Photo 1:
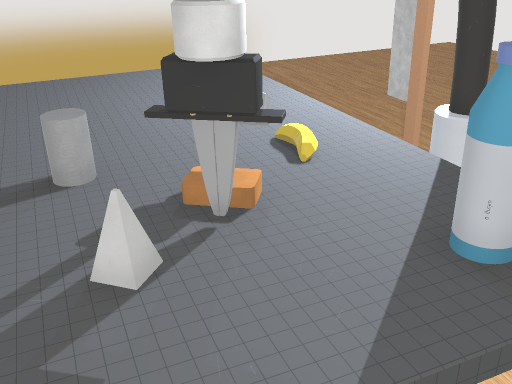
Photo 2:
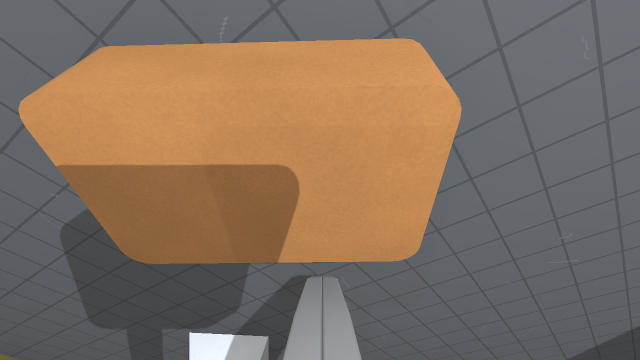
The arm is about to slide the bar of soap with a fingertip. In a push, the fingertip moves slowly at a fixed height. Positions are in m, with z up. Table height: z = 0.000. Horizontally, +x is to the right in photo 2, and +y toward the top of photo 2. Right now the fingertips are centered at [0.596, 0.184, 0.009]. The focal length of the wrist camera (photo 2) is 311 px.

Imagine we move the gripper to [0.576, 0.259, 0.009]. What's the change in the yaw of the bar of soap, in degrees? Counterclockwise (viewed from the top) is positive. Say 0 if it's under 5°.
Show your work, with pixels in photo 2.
The push goes from [322, 281] to [238, 110].
In photo 2, it goes mostly up.
The center of mass is at [264, 164]. Projected to the push's height, it's at [265, 158].
The push's line passes through the center of mass.
Pushing up, through the center of mass, slides it with almost no turn.
Answer: 0

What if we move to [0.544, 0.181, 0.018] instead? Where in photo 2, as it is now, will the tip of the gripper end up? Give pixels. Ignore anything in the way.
[185, 304]

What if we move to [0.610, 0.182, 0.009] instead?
[357, 283]

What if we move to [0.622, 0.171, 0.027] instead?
[393, 342]
